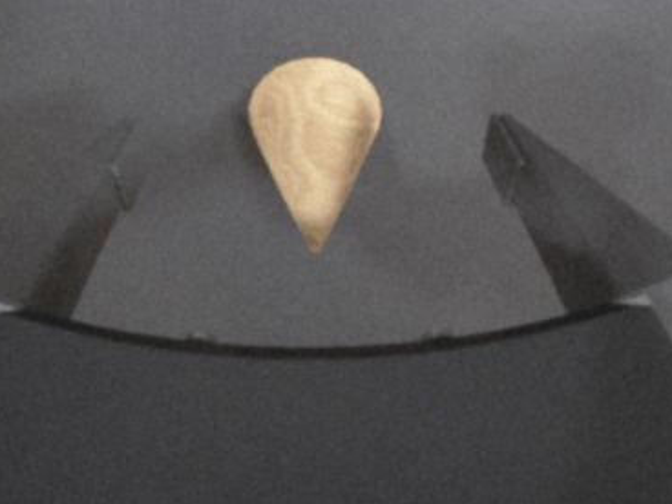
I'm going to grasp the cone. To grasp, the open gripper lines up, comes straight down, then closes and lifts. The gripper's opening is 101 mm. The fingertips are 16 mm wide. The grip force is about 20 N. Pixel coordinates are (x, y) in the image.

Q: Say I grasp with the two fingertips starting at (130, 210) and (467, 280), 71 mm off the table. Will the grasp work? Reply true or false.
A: false
